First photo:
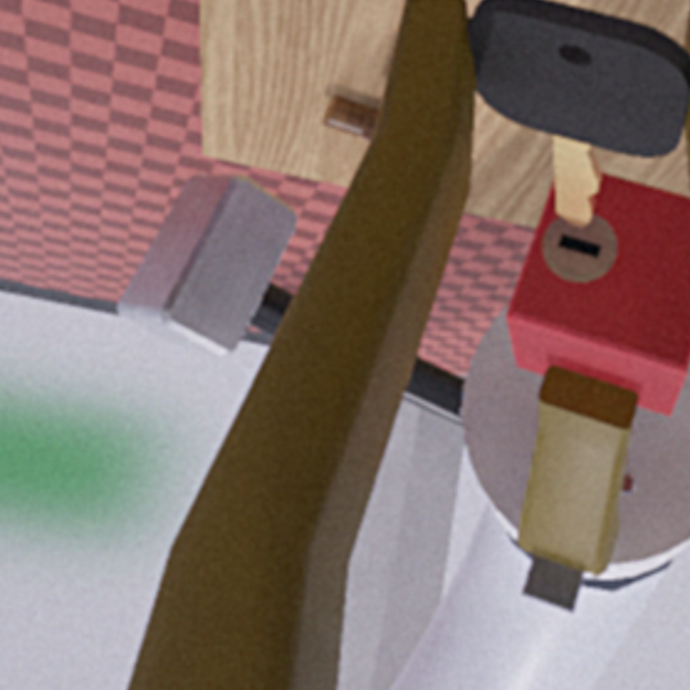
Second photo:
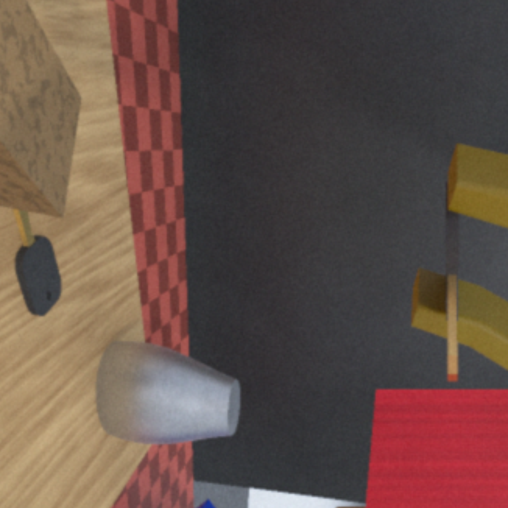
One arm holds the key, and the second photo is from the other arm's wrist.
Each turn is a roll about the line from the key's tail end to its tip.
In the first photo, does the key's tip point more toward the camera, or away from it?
away
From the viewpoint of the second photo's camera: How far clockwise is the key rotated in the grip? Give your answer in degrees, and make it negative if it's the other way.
-17.7
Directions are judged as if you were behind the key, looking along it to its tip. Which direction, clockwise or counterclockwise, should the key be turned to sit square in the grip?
counterclockwise
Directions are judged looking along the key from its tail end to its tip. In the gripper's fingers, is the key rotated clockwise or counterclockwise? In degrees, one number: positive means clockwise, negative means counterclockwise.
17.7
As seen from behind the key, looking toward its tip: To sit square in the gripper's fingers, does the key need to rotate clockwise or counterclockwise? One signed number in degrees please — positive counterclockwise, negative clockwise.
17.7
